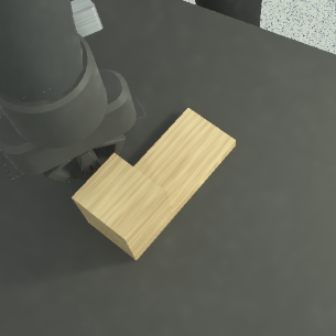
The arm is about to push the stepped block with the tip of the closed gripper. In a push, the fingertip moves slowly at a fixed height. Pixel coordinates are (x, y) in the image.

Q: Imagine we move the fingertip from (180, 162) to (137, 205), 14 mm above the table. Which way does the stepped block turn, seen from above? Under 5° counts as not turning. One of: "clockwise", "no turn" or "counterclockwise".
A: no turn
